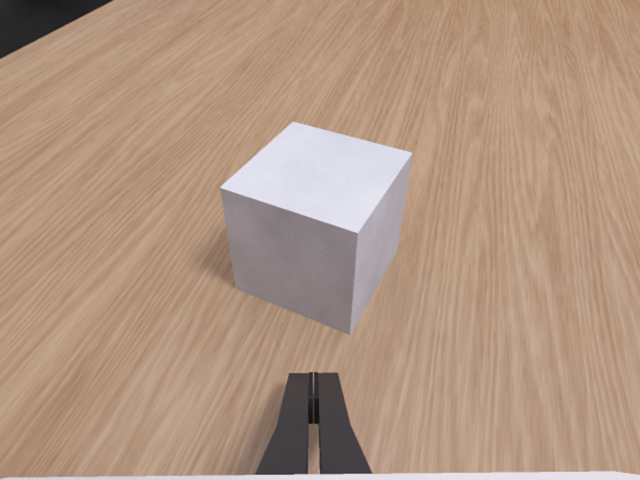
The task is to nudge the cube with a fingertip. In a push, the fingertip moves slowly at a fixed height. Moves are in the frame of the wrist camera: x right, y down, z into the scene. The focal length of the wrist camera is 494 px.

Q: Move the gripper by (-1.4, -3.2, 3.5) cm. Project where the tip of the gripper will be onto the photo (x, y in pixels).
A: (279, 278)

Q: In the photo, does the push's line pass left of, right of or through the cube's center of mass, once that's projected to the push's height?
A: Left of it

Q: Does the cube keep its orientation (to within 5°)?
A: No
